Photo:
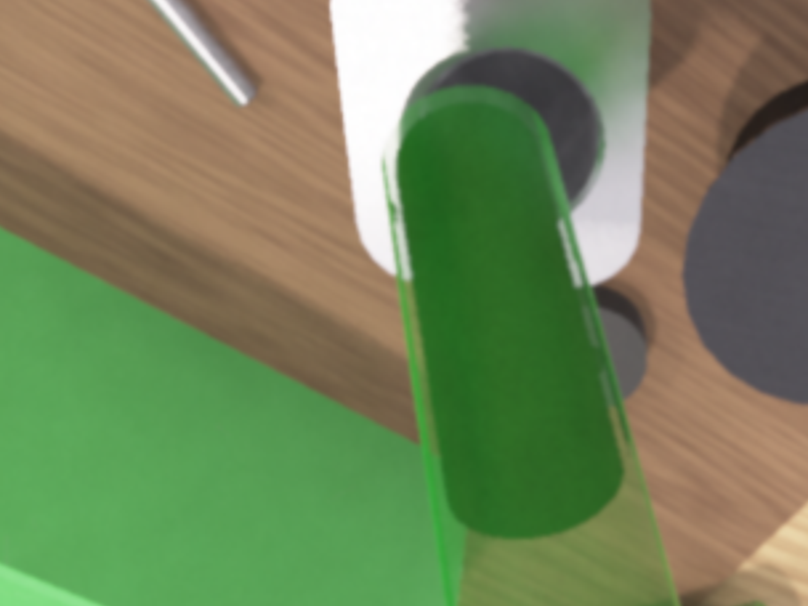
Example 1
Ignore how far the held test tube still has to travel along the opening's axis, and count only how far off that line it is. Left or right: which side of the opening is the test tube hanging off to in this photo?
left
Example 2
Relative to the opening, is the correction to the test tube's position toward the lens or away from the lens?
Toward the lens
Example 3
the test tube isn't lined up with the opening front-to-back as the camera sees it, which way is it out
back, away from the camera
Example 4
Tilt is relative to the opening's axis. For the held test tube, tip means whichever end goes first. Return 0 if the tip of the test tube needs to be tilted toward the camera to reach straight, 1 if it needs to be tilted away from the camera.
1
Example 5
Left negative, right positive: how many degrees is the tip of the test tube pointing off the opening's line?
-14°
